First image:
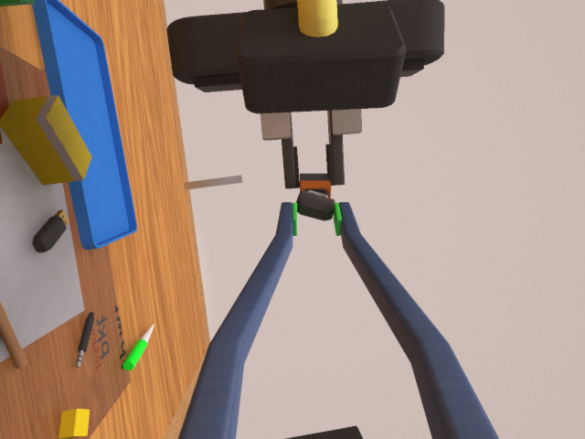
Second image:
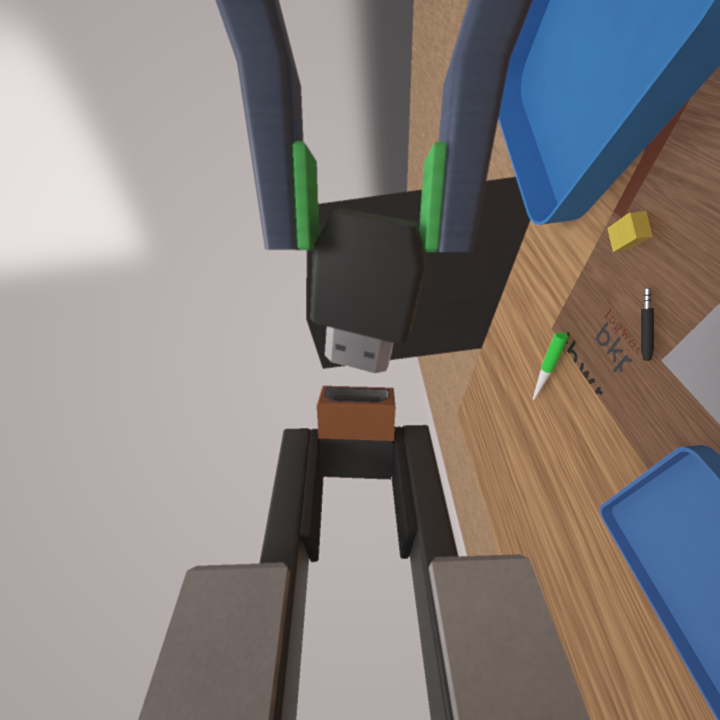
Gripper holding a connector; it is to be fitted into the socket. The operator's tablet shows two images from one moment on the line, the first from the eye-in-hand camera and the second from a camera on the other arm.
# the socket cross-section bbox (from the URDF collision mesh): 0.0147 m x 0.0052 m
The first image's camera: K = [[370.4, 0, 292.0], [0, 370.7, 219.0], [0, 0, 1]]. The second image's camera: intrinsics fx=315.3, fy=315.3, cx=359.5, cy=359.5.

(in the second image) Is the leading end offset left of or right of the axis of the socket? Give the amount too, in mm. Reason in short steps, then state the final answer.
Leading end at x=355, y=362, socket at x=356, y=394
Gap along the axis ≈ 10.2 mm
Pushed straight in, it lands at x=355, y=402
Its miss has a component of 1.3 px left
Scale that way ≈ 4.22 px/mm
Offset = 1.3 / 4.22 = 0.3 mm
=> left, 0.3 mm
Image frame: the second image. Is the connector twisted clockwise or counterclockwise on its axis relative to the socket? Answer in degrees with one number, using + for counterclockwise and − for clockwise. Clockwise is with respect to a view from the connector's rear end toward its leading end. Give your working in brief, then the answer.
Across its leading end, its midline runs from x=325, y=354 to x=386, y=371
Matched to the socket, that would run from x=323, y=358 to x=387, y=366
So it's rolled about 13° clockwise
=> -13
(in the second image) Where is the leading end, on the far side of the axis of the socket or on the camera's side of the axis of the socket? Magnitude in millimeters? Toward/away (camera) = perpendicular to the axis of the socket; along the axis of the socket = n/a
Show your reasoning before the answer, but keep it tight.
The second image: leading end at x=355, y=362, socket at x=356, y=394
The first image: leading end at x=317, y=195, socket at x=315, y=193
Let g be the gap along the axis, d the offset away from the second image's camera, and s the offset to the right in the second image
s ≈ -0.3 mm
In the second image it looks 7.0 mm out along the axis: 0.84 g + 0.54 d = 7.0
In the first image it looks 1.4 mm out along the axis: 0.41 g + 0.91 d - 0.09 s = 1.4
Solving: g = 10.4 mm, d = -3.2 mm
=> camera's side, 3.2 mm
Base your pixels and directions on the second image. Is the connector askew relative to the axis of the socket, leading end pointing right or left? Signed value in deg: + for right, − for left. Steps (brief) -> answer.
Leading end at x=355, y=362
20 mm back along its center line: x=367, y=273
If it were straight, that would be at x=355, y=269
The difference has a component of 11.8 px right
At about 5.35 px/mm, that's 11.8 / 5.35 = 2.2 mm
Its rear end leans asin(2.2 / 20) = 6° that way, so its leading end points left
=> -6
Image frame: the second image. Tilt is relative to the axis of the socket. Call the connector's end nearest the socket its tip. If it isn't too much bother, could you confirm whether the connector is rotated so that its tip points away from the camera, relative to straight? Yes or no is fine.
Yes
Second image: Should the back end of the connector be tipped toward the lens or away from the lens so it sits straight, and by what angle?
Away from the lens, 8°
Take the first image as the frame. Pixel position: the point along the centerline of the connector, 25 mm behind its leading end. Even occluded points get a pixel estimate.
x=314, y=210
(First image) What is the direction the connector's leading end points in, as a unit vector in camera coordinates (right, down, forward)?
[0.12, -0.35, 0.93]
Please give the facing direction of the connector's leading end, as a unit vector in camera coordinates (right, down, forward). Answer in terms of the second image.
[-0.12, 0.83, 0.55]
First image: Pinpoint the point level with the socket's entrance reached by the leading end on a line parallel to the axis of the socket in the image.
x=316, y=188
